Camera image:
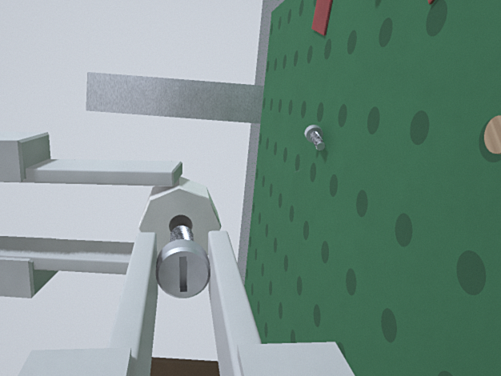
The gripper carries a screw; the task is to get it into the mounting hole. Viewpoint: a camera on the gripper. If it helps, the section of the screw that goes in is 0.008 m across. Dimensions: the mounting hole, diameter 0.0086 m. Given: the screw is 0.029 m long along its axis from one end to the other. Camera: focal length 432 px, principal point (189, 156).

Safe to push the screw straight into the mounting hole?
Yes. It's lined up and straight, so push it straight in.
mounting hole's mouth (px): (180, 226)
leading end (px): (181, 236)
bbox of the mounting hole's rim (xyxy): [169, 214, 192, 237]
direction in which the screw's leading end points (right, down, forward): [-0.03, -0.18, 0.98]
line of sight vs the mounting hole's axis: 20 degrees
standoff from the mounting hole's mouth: 10.3 mm
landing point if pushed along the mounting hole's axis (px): (181, 225)
